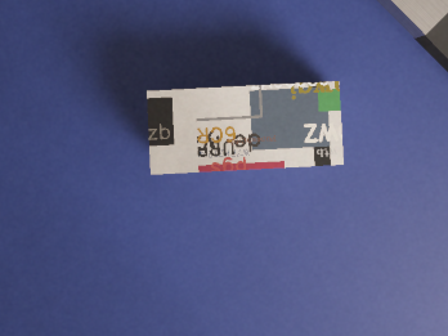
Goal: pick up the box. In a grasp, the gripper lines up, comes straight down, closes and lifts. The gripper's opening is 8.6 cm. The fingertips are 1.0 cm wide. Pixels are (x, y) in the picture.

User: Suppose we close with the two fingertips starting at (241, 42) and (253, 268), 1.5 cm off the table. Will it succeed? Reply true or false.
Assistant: true
